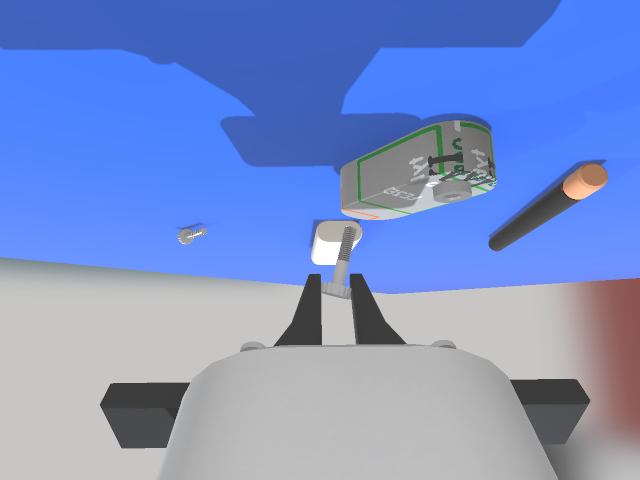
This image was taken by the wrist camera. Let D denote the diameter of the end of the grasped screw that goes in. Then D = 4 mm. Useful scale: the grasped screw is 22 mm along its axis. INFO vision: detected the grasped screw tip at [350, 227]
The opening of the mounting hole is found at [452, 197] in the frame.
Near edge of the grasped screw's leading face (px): [350, 225]
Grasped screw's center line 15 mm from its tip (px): [339, 273]
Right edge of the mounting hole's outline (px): [460, 196]
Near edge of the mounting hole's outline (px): [453, 194]
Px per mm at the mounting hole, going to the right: 3.4
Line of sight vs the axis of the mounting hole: 73 deg
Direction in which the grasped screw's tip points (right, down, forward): [0.24, -0.95, 0.21]
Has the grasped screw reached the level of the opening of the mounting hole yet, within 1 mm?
No
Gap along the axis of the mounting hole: 9 mm
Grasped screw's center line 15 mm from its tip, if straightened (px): [352, 275]
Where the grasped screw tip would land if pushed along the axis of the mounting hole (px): [350, 200]
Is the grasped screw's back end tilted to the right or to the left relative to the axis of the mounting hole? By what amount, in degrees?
14 deg left
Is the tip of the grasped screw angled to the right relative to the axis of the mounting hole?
Yes
